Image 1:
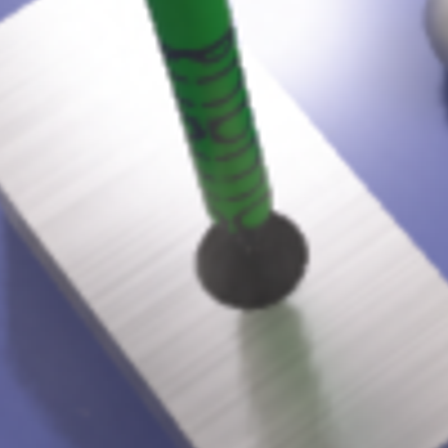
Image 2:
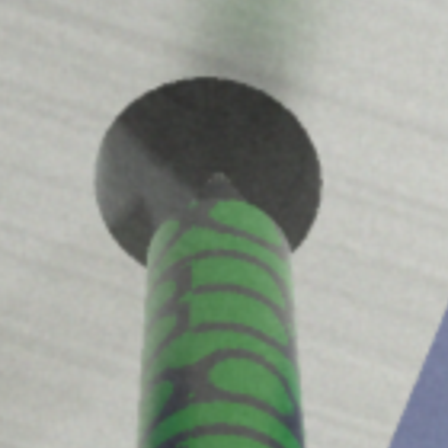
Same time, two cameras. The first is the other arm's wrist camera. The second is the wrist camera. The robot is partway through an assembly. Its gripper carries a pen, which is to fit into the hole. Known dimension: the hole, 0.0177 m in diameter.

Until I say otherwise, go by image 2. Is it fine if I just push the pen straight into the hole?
Not yet. Tilt the pen's back end 2 degrees left, pivoting on its leading end. Then slide it straight in.
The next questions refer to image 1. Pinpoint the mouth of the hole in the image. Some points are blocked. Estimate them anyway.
x=251, y=257
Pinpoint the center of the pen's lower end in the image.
x=252, y=251
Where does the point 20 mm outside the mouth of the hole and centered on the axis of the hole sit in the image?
x=233, y=197
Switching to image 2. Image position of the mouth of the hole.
x=207, y=183
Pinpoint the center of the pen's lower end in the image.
x=218, y=178
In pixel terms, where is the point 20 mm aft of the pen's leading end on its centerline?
x=219, y=294
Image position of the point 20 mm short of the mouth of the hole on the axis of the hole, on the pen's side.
x=194, y=305
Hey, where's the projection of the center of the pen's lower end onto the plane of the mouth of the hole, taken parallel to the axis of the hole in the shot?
x=218, y=178
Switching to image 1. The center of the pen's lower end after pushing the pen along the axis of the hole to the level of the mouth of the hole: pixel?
x=252, y=252
